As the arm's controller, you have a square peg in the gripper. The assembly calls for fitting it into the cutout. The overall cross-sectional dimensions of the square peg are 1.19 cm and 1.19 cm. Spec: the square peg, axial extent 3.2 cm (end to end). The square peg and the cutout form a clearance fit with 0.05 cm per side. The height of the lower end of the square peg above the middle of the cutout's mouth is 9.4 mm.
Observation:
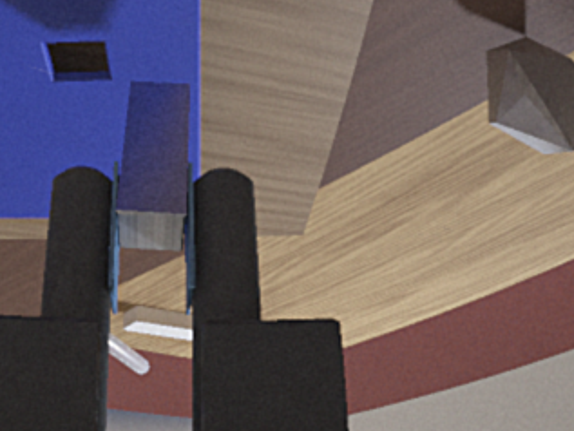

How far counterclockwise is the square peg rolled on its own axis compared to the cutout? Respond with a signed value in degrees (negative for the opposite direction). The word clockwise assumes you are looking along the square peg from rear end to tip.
-4
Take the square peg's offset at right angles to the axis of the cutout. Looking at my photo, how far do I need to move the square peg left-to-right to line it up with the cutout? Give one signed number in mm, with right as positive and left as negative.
-18 mm
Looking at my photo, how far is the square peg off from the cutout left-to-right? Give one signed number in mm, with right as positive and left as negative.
+18 mm
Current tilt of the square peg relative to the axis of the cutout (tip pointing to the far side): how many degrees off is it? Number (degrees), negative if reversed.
+8
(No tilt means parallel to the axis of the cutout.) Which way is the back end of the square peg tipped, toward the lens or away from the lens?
Toward the lens
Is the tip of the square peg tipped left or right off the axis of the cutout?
Right
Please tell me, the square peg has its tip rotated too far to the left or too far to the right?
Too far to the right.
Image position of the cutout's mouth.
(77, 62)
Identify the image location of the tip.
(160, 101)
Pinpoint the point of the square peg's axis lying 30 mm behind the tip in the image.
(151, 224)
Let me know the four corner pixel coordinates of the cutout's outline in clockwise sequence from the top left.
(42, 43), (104, 41), (110, 79), (53, 81)
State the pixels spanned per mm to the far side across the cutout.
2.9
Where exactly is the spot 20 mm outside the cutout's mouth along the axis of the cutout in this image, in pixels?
(70, 141)
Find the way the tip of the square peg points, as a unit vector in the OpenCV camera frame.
[0.07, -0.75, 0.65]
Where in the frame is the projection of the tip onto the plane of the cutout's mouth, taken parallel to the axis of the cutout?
(160, 65)
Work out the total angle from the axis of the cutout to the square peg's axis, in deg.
8°
